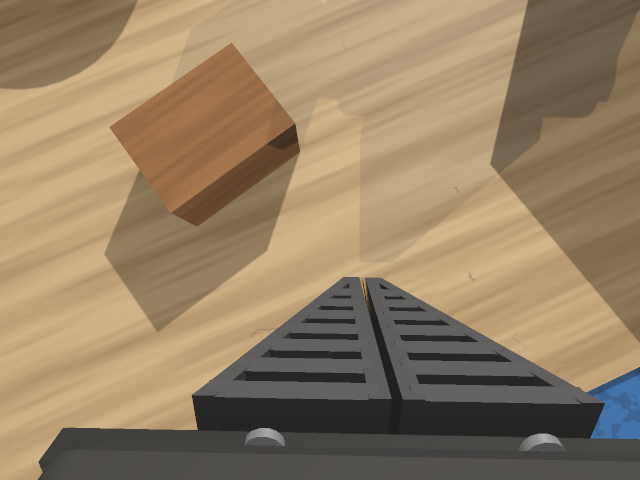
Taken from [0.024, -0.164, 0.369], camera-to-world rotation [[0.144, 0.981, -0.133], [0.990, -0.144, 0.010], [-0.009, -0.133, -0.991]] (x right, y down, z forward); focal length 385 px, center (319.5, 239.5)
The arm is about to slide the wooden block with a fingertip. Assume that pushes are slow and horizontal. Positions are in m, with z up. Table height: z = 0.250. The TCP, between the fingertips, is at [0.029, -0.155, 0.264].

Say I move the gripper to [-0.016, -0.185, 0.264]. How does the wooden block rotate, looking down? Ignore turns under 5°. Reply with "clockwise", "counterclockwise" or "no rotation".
no rotation

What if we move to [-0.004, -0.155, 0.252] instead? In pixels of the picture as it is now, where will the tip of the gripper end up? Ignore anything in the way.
[340, 196]

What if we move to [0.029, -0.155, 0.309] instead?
[388, 311]

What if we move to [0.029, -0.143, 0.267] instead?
[405, 297]
